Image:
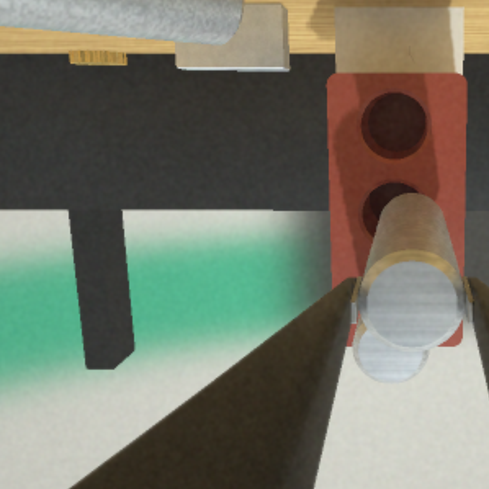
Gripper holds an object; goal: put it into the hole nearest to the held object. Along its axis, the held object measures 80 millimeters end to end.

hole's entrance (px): x=394, y=215
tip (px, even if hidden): x=412, y=224
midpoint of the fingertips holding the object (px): x=412, y=285
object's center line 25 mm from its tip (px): x=412, y=241
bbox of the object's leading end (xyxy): [385, 197, 439, 250]
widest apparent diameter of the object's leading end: 54 px
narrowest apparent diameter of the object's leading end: 53 px
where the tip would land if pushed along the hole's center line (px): x=412, y=220
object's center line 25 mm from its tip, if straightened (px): x=412, y=241
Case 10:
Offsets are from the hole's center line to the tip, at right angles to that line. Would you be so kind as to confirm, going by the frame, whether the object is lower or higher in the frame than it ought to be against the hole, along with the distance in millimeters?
Lower, 1.9 mm
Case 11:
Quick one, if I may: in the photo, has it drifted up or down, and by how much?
Down, 1.9 mm
